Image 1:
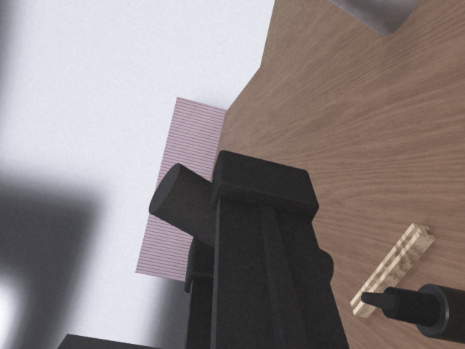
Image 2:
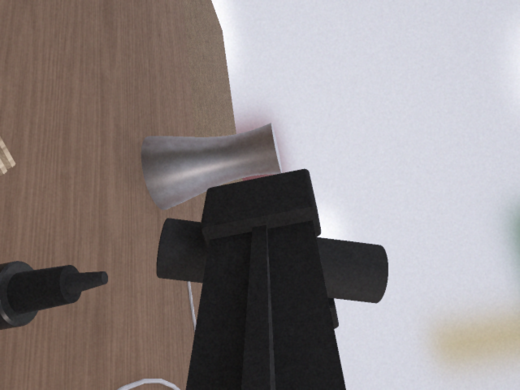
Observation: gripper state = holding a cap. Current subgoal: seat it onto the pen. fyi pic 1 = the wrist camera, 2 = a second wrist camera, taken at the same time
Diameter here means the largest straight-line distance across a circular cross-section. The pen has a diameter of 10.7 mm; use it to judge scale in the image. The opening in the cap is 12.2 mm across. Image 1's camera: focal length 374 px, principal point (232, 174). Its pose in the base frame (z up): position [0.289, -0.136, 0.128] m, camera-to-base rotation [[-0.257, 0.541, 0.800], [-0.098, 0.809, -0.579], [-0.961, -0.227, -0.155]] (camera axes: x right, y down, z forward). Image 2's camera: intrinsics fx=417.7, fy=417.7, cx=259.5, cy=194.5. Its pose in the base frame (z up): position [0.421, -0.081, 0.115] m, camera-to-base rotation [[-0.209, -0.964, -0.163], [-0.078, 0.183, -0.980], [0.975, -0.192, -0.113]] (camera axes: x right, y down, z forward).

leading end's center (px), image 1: (316, 274)
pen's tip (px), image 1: (363, 297)
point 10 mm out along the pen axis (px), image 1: (334, 291)
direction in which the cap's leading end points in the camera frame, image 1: [0.79, 0.50, 0.35]
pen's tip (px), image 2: (104, 277)
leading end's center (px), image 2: (162, 247)
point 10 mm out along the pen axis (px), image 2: (142, 270)
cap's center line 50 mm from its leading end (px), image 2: (350, 270)
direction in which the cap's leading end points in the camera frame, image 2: [-0.99, -0.13, -0.07]
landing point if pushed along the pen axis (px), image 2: (111, 257)
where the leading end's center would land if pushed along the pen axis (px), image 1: (356, 282)

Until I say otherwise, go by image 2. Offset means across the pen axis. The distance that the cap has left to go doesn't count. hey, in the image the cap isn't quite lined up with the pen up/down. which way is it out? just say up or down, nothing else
up

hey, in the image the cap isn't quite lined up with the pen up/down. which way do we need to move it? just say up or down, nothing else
down

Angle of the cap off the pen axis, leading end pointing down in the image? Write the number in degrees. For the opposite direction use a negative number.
-17

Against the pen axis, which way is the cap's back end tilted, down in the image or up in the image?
down

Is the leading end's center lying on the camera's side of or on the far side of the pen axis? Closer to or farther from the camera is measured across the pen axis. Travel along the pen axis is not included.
far side

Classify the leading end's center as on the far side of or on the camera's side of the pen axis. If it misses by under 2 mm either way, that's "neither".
far side

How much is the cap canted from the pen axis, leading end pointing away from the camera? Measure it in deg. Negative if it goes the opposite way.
-13
